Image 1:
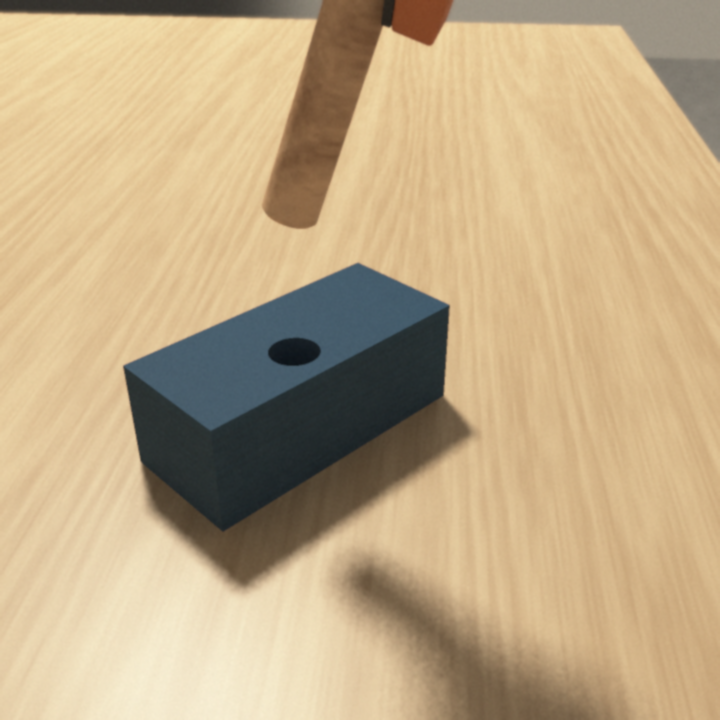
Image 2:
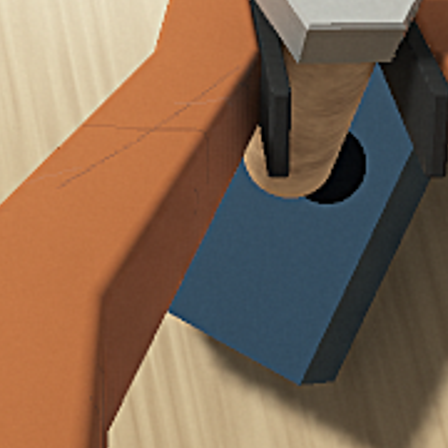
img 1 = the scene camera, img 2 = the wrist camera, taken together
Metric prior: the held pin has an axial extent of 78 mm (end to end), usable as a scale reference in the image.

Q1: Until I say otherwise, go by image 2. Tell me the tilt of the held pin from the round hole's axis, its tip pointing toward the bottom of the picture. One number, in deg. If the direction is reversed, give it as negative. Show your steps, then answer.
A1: Tip at x=288, y=155
50 mm back along its center line: x=323, y=41
If it were straight, that would be at x=199, y=104
The difference has a component of 60.0 px toward the top of the picture
At about 8.19 px/mm, that's 60.0 / 8.19 = 7.3 mm
Its tail end leans asin(7.3 / 50) = 8° that way, so its tip points toward the bottom of the picture
Final answer: 8
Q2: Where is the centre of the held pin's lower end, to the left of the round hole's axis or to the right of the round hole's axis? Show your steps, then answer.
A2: Tip at x=288, y=155, round hole at x=326, y=164
Gap along the axis ≈ 40.1 mm
Pushed straight in, it lands at x=336, y=183
Its miss has a component of 9.2 px to the right
Scale that way ≈ 5.59 px/mm
Offset = 9.2 / 5.59 = 1.6 mm
Final answer: Right
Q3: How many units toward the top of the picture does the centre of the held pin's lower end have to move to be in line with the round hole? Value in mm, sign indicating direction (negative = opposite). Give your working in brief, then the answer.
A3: Tip at x=288, y=155, round hole at x=326, y=164
Gap along the axis ≈ 40.1 mm
Pushed straight in, it lands at x=336, y=183
Its miss has a component of 19.5 px toward the bottom of the picture
Scale that way ≈ 5.65 px/mm
Offset = 19.5 / 5.65 = 3.5 mm
Final answer: 3.5
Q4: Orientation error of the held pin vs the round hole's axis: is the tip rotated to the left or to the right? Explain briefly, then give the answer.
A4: Tip at x=288, y=155
50 mm back along its center line: x=323, y=41
If it were straight, that would be at x=199, y=104
The difference has a component of 119.6 px to the right
At about 8.12 px/mm, that's 119.6 / 8.12 = 14.7 mm
Its tail end leans asin(14.7 / 50) = 17° that way, so its tip points to the left
Final answer: Left
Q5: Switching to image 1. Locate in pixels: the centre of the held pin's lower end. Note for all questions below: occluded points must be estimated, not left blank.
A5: x=288, y=217
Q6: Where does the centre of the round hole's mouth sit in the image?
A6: x=294, y=351
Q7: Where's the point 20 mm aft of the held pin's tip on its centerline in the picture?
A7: x=313, y=138
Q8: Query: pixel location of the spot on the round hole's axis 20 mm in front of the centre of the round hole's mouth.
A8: x=291, y=285
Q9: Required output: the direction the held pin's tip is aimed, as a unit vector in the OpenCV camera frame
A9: [-0.32, 0.82, 0.48]
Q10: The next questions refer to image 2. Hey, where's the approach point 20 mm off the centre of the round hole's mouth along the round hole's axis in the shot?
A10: x=303, y=150
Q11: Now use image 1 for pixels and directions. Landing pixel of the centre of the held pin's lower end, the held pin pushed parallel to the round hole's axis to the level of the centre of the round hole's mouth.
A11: x=295, y=359
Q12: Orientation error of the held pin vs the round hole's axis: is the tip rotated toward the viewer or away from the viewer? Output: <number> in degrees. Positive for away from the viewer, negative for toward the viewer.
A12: -1
